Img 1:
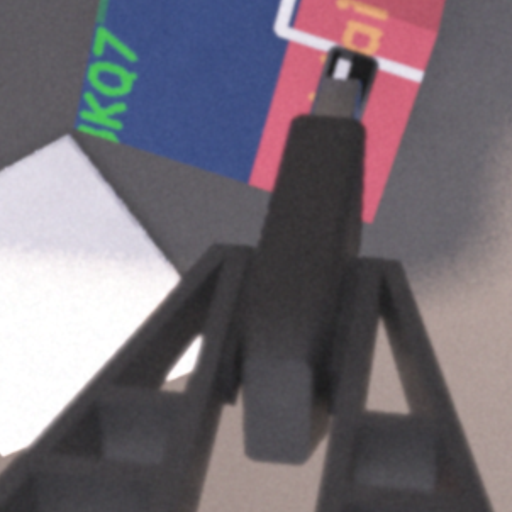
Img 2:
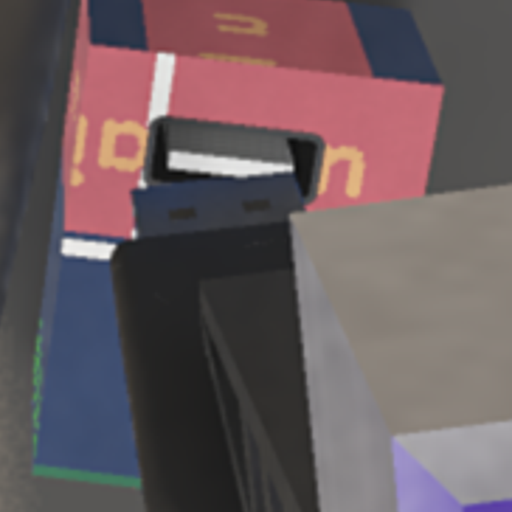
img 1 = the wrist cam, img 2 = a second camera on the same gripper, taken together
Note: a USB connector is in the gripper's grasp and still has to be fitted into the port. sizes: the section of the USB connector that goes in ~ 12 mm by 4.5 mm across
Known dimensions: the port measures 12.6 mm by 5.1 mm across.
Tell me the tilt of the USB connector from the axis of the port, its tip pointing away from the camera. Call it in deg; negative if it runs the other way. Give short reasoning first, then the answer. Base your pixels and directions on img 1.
If it were straight, the USB connector would be seen about 29° from end-on
It's seen about 31° from end-on
Its tail end leans 31 - 29 = 2° away from the camera, so its tip points toward the camera
So: -2
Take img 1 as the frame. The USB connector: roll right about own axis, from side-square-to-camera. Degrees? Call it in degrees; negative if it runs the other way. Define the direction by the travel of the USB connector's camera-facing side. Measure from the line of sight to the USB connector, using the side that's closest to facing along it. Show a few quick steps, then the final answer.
Across its tip, its midline runs from [319, 122] to [359, 126]
Square to the camera, that would run from [319, 120] to [358, 128]
So it's rolled about 9° left
So: -9
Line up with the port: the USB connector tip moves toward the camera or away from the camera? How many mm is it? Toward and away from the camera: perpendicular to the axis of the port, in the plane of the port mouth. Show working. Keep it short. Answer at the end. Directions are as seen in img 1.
Img 1: tip at [339, 124], port at [340, 100]
Img 2: tip at [213, 206], port at [233, 160]
Let g be the gap along the axis, d the offset away from img 1's camera, and s the offset to the right in img 1
s ≈ 0.7 mm
In img 1 it looks 2.5 mm out along the axis: 0.47 g + 0.88 d = 2.5
In img 2 it looks -2.0 mm across the axis (right is positive): 0.95 d + 0.32 s = -2.0
Solving: g = 9.7 mm, d = -2.3 mm
So: away, 2.3 mm
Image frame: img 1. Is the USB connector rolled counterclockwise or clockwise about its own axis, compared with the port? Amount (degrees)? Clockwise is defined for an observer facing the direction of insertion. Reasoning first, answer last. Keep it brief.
Across its tip, its midline runs from [319, 122] to [359, 126]
Matched to the port, that would run from [320, 118] to [358, 130]
So it's rolled about 14° counterclockwise
So: counterclockwise, 14°
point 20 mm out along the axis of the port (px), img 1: [313, 184]
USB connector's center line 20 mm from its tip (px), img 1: [318, 222]
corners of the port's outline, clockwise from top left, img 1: [334, 48], [375, 62], [346, 151], [306, 138]
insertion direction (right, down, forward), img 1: [0.11, -0.55, 0.83]
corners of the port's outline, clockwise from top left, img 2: [157, 121], [318, 140], [308, 199], [148, 180]
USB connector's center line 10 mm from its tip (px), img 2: [230, 265]
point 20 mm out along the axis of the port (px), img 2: [257, 285]
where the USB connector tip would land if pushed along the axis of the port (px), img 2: [204, 148]
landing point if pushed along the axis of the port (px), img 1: [351, 85]
